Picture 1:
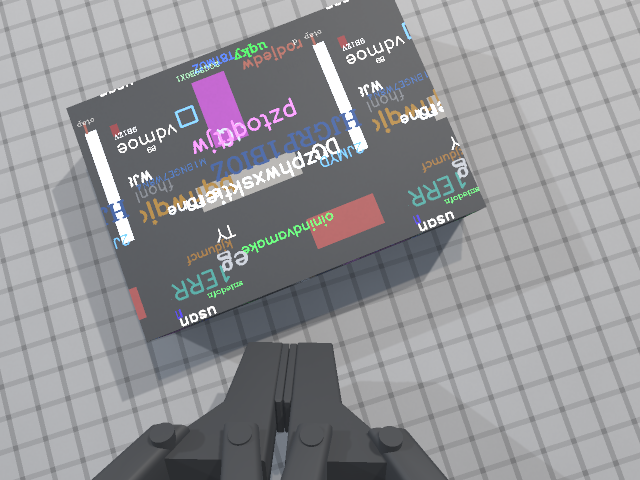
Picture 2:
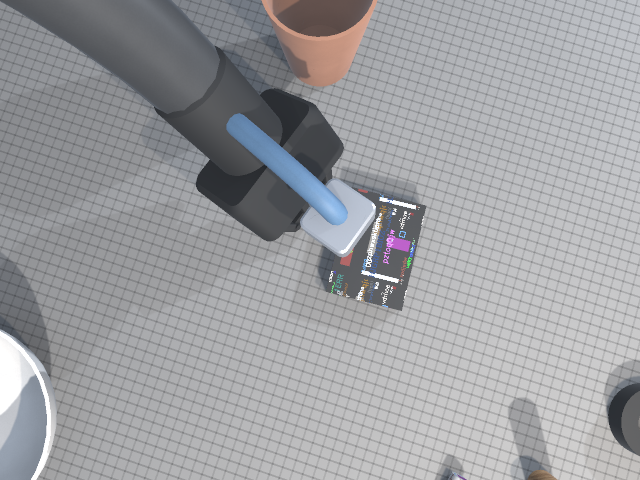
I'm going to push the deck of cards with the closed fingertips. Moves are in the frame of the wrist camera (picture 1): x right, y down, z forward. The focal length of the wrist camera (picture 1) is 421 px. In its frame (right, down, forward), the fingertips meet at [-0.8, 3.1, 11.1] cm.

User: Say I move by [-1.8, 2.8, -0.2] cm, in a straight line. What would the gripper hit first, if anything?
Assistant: Nothing

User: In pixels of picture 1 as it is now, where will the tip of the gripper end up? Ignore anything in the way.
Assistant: [221, 468]

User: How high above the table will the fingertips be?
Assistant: 1.3 cm

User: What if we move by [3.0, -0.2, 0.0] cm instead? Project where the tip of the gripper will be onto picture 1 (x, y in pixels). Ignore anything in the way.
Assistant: [405, 350]

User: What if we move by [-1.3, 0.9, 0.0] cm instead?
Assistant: [240, 393]

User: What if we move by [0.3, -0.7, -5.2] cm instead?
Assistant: [284, 414]
